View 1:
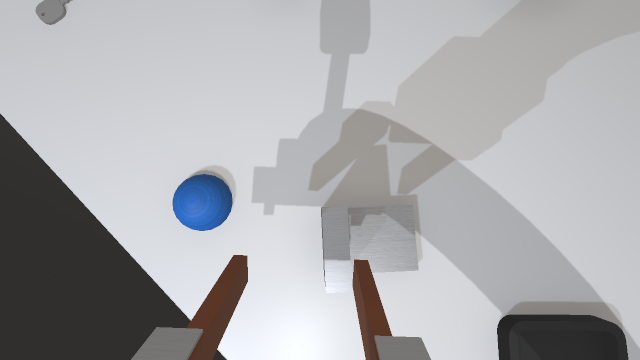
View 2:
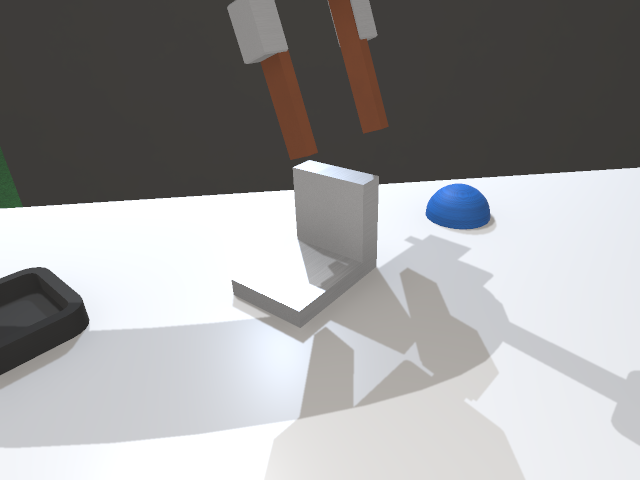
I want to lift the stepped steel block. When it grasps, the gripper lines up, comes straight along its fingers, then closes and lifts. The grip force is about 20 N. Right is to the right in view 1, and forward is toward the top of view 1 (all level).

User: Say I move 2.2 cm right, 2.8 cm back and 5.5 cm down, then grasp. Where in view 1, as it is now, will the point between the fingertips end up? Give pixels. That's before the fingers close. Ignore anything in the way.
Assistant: [331, 292]

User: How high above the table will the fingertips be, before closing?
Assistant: 2.5 cm

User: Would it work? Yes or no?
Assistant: No
